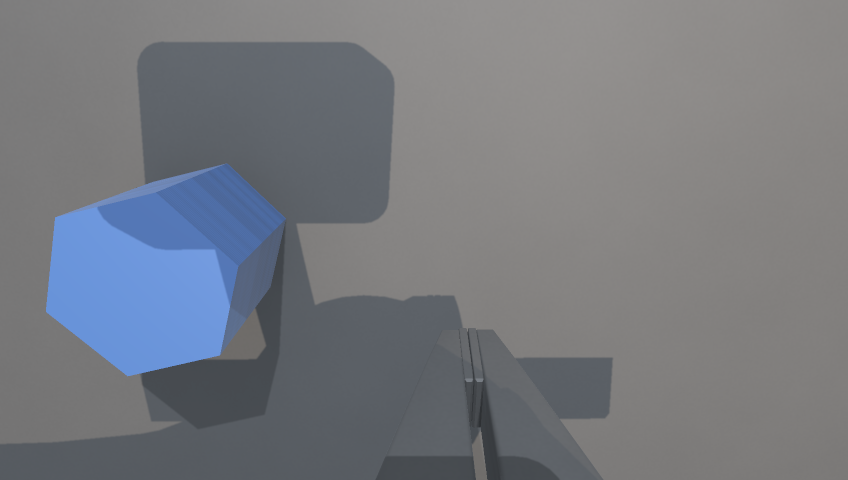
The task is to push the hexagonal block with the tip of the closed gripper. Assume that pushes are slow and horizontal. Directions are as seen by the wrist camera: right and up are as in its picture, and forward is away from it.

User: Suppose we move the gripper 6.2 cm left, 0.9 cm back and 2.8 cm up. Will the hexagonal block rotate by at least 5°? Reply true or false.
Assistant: true

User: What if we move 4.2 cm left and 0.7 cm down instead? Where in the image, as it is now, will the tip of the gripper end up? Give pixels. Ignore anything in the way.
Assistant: (271, 383)

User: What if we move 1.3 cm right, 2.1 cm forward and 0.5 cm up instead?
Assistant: (510, 315)

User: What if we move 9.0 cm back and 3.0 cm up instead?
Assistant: (622, 112)

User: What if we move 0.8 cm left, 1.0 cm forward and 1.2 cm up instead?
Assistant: (427, 292)
